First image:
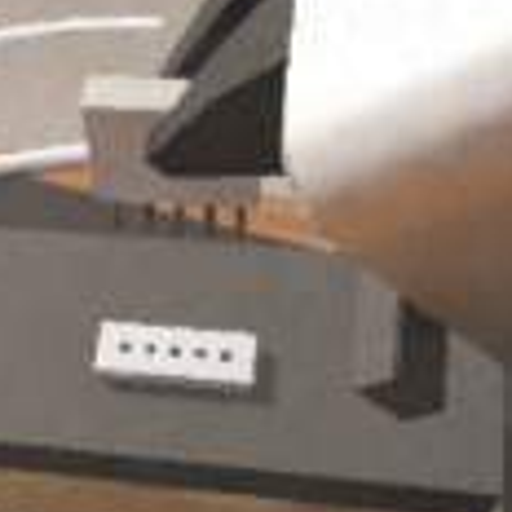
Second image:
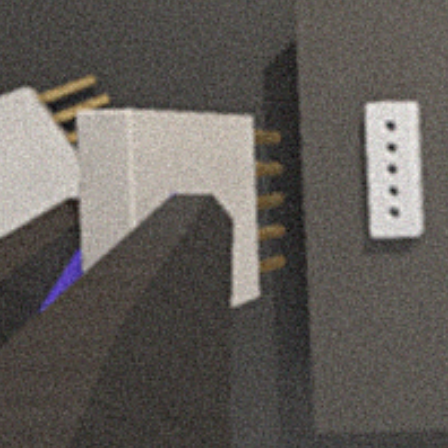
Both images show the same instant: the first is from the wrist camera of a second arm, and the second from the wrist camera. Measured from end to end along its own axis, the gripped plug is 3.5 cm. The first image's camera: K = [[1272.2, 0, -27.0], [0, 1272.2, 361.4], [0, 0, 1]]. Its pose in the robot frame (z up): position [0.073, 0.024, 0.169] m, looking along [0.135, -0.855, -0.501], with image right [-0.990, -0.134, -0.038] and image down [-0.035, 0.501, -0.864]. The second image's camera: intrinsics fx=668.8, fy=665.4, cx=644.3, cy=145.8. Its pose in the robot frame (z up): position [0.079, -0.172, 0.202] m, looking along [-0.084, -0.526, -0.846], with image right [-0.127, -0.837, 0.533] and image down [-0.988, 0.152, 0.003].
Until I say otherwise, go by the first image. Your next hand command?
Move the gripped plug 1.8 mm left and 1.4 mm to the far side. Then slide it straight in.

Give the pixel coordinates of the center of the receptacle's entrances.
[175, 351]

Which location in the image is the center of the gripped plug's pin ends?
[179, 228]

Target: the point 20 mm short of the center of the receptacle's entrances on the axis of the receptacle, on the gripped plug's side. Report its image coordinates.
[173, 301]

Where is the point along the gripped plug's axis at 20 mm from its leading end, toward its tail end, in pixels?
[175, 156]

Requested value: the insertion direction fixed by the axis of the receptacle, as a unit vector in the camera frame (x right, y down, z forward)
[0.16, 0.47, 0.87]

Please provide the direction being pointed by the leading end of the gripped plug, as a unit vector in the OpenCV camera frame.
[0.17, 0.47, 0.86]

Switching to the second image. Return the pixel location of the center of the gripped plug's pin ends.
[277, 199]

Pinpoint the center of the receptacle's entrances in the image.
[391, 170]

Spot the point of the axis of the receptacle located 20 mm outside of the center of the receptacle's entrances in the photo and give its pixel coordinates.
[354, 176]

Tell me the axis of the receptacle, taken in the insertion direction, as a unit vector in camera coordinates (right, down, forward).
[0.00, -0.02, 1.00]

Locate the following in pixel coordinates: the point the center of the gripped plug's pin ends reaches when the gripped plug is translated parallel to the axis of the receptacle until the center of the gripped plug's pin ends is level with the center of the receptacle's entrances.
[387, 178]

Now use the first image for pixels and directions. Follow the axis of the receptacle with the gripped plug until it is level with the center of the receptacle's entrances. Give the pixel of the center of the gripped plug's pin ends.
[184, 357]
